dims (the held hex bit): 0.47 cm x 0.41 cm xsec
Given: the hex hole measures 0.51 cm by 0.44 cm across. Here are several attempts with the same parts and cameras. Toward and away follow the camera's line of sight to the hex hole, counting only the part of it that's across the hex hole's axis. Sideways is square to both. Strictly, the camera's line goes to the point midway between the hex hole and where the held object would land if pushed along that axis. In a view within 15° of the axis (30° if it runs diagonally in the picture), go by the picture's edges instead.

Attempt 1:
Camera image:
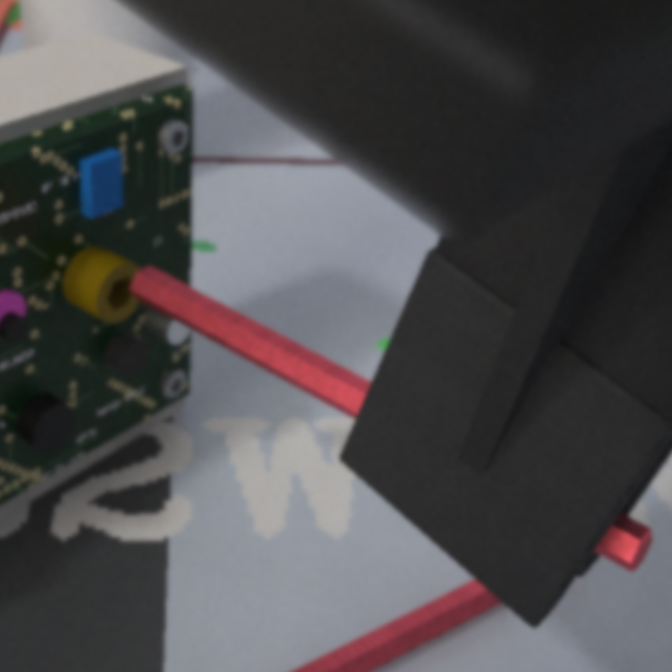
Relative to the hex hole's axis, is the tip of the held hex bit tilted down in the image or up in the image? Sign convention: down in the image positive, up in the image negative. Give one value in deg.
-1
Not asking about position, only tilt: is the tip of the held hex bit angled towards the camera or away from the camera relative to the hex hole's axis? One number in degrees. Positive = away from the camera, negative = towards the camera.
-2
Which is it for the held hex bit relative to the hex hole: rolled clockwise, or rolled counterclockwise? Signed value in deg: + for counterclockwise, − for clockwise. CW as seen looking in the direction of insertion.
0
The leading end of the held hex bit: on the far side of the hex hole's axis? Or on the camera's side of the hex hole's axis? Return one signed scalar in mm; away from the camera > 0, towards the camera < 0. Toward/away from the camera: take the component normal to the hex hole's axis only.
-2.3
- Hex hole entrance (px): (120,293)
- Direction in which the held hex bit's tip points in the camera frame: [-0.76, -0.35, 0.55]

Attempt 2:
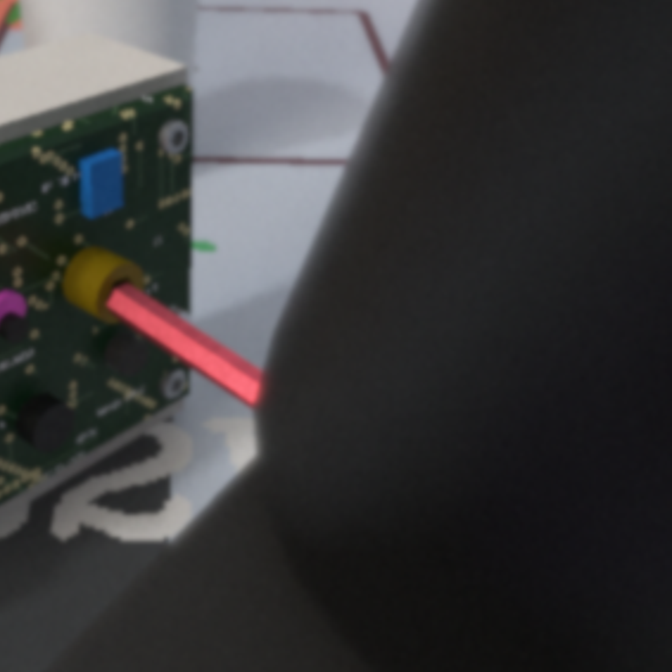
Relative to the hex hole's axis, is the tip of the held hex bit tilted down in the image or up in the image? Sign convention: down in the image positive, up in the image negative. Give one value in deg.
-5
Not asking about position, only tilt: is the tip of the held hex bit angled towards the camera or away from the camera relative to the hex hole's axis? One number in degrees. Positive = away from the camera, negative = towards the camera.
-9
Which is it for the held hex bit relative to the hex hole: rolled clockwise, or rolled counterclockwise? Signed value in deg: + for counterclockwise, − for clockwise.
-2
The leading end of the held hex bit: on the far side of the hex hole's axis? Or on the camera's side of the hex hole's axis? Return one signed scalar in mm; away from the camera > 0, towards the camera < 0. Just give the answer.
-0.8
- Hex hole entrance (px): (120,293)
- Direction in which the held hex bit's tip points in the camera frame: [-0.78, -0.45, 0.45]

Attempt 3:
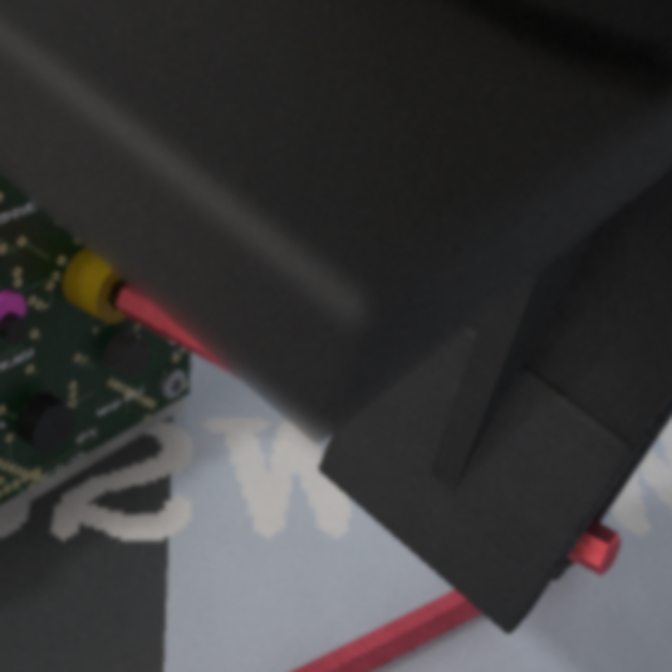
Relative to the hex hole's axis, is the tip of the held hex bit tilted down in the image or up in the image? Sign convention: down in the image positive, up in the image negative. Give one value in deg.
0
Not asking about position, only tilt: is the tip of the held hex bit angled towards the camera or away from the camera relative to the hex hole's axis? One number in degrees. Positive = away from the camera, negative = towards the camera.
0
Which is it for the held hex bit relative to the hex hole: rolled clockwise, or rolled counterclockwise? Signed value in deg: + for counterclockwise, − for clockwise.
0
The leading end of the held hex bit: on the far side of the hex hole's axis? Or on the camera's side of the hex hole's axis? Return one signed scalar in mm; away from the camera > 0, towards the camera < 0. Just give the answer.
+0.1
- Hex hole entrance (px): (120,293)
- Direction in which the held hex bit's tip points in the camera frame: [-0.76, -0.33, 0.56]

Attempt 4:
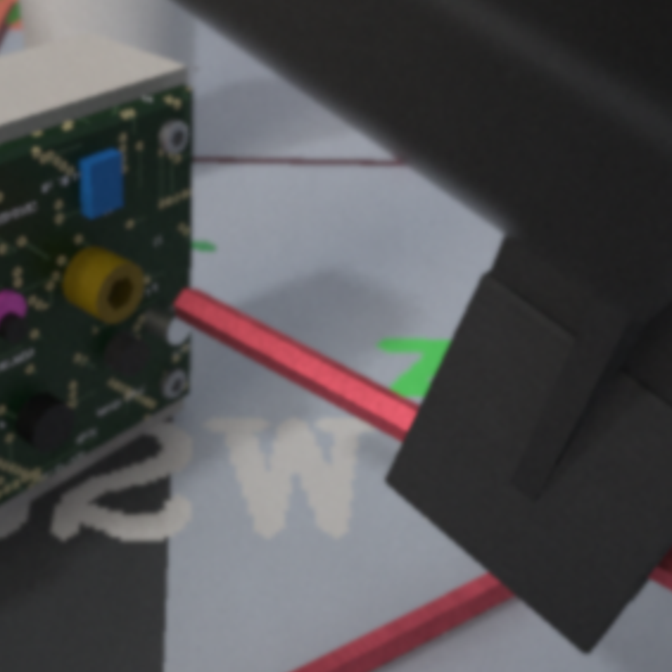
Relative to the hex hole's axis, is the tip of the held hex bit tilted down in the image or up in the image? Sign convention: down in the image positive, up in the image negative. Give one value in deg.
-1
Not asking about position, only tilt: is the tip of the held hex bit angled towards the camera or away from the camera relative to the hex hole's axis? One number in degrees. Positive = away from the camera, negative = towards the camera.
+1
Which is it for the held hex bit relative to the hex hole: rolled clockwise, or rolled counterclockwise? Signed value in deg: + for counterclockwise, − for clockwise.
-18
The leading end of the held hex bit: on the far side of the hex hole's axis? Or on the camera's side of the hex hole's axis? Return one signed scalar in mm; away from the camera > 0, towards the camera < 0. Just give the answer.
+1.6
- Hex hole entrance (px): (120,293)
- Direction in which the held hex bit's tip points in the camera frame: [-0.74, -0.34, 0.58]
